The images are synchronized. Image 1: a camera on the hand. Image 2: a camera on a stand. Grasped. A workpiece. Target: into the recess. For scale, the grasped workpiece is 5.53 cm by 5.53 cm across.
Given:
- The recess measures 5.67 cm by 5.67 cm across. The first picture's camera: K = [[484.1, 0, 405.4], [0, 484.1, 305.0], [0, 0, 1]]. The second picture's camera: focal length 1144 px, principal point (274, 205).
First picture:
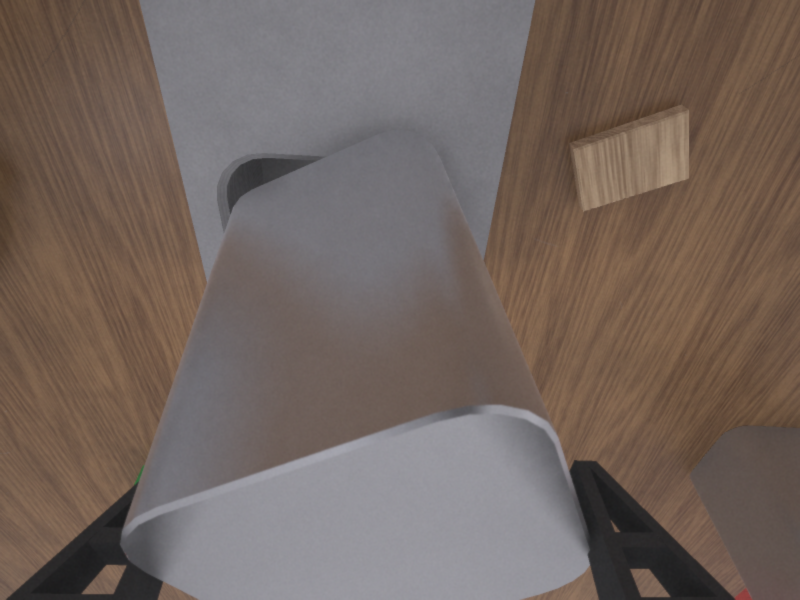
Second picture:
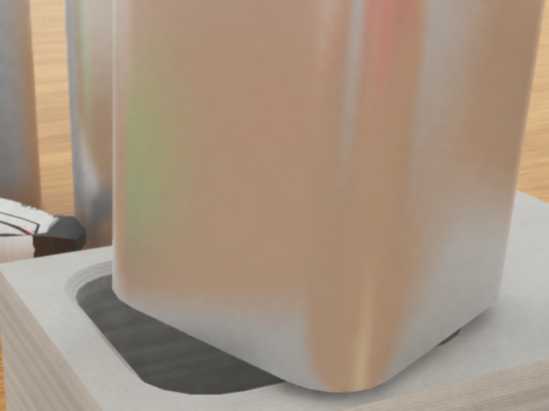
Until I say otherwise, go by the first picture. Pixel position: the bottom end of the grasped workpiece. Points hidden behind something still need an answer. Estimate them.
(363, 251)
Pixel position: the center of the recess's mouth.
(336, 260)
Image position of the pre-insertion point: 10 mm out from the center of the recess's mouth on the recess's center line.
(332, 281)
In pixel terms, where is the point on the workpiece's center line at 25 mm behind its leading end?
(368, 310)
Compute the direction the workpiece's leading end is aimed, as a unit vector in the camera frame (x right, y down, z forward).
[-0.11, -0.63, 0.77]
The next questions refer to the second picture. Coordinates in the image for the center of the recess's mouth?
(256, 300)
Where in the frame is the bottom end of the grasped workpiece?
(308, 287)
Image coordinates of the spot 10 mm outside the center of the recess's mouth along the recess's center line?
(256, 249)
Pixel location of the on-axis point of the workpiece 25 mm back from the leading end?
(319, 156)
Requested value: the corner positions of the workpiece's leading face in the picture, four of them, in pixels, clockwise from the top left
(90, 288), (282, 200), (516, 286), (346, 409)
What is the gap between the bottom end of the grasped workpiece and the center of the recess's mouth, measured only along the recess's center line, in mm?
4.5
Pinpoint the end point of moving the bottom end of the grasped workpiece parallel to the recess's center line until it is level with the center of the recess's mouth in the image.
(308, 310)
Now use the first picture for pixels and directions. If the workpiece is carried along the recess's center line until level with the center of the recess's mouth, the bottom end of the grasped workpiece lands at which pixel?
(364, 242)
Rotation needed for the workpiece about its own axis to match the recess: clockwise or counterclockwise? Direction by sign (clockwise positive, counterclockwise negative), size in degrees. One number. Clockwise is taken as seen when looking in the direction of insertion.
+25
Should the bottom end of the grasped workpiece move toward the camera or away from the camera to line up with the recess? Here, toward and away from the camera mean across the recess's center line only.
away
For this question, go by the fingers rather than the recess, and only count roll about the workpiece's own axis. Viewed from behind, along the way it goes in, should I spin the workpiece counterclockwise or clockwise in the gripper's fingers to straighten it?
clockwise
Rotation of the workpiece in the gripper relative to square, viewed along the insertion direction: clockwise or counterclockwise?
Counterclockwise
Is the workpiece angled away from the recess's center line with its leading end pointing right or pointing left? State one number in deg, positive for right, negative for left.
-6
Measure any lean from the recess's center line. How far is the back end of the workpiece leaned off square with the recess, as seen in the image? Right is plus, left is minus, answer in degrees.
6°
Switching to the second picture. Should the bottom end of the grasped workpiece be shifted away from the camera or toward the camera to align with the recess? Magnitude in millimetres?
4.0 mm away
